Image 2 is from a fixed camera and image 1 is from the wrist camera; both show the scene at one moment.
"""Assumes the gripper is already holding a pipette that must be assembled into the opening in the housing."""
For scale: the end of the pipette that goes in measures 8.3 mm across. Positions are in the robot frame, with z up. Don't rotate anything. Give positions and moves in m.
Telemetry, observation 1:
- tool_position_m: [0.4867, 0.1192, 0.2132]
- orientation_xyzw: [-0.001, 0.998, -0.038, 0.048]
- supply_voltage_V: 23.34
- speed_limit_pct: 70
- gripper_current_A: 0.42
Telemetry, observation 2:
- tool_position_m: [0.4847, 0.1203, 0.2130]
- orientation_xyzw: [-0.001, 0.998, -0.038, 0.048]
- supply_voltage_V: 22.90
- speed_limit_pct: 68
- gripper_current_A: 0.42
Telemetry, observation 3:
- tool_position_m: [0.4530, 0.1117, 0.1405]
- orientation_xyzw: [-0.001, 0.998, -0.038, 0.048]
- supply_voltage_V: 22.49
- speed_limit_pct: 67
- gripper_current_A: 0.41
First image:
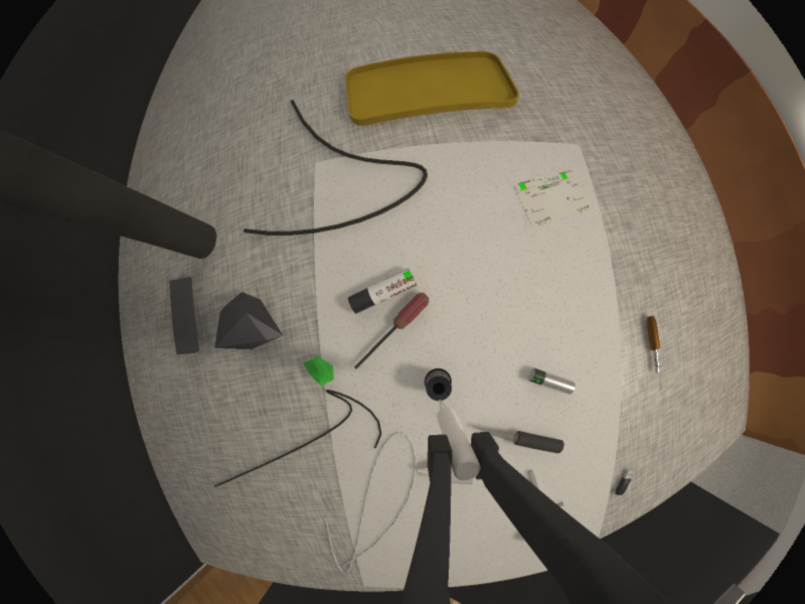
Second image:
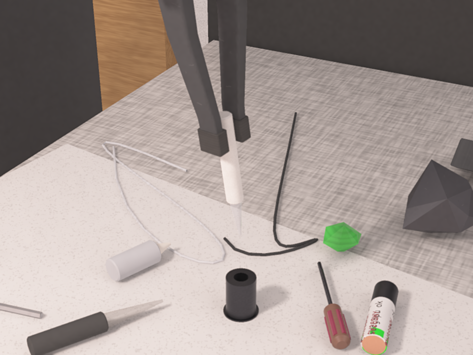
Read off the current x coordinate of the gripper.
0.4530
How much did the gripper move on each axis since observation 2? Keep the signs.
[-0.0317, -0.0086, -0.0725]
